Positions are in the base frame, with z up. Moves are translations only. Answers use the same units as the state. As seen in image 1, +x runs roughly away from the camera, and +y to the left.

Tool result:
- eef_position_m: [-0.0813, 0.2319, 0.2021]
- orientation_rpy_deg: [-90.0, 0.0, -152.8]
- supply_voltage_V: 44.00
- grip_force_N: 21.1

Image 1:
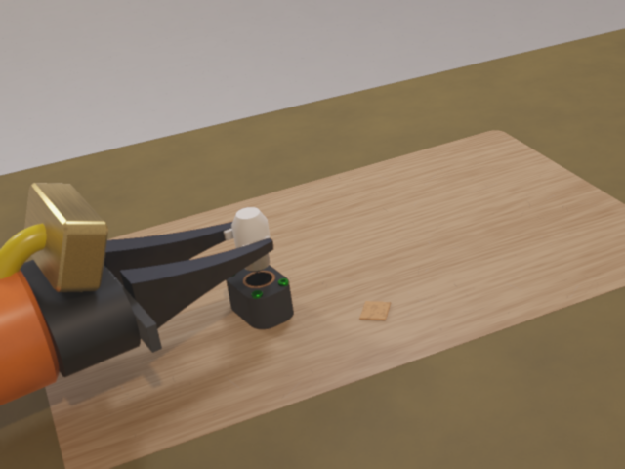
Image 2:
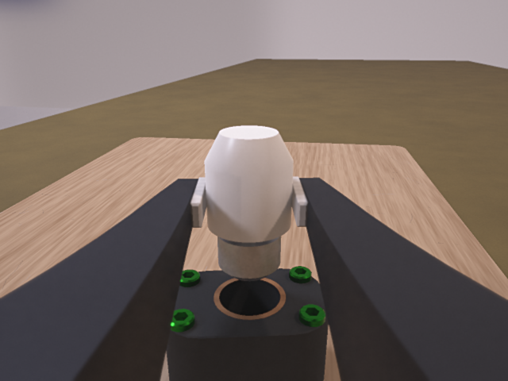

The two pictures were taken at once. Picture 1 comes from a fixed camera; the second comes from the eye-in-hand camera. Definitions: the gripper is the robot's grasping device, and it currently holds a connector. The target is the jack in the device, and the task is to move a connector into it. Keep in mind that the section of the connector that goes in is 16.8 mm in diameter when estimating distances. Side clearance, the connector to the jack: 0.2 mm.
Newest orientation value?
[-90.0, 0.0, -152.8]

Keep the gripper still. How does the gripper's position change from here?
[0.0000, 0.0000, 0.0000]
